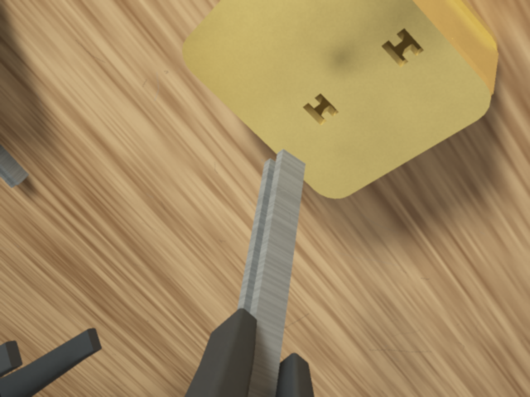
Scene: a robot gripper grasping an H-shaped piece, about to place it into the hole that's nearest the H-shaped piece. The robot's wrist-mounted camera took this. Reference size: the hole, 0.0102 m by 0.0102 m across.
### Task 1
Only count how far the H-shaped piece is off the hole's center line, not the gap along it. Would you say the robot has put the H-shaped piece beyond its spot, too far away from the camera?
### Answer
No
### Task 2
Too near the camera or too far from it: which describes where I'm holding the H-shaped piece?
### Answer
Too near the camera.
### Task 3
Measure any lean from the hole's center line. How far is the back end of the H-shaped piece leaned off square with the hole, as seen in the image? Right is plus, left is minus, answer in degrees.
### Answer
14°
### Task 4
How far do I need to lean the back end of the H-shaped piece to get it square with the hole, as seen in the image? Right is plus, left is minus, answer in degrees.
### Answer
-14°
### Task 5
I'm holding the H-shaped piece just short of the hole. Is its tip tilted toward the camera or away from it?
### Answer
Toward the camera.
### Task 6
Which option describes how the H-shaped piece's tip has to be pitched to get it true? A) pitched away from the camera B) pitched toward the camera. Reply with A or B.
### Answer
A
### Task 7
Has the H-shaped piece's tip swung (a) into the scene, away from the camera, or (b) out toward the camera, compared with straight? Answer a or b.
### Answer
b
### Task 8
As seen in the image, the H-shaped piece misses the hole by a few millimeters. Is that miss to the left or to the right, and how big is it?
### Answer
To the left, 2.5 mm
